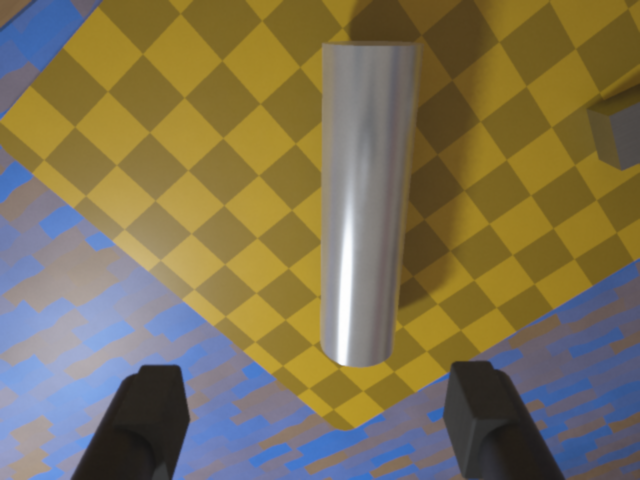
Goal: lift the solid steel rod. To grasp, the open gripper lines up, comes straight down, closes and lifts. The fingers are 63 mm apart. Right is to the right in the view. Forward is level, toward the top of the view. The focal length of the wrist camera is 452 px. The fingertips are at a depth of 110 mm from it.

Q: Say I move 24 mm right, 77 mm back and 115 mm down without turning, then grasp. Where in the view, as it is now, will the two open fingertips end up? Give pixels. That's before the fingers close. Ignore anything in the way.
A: (301, 340) and (416, 339)

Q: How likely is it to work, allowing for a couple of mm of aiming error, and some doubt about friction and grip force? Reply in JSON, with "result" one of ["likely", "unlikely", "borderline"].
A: {"result": "unlikely"}

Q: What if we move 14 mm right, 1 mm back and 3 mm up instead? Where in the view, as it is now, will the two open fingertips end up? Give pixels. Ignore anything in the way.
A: (242, 406) and (506, 403)

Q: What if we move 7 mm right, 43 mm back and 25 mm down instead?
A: (243, 432) and (431, 429)

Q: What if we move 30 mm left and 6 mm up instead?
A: (48, 413) and (322, 409)

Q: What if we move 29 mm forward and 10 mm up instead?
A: (154, 321) and (477, 318)
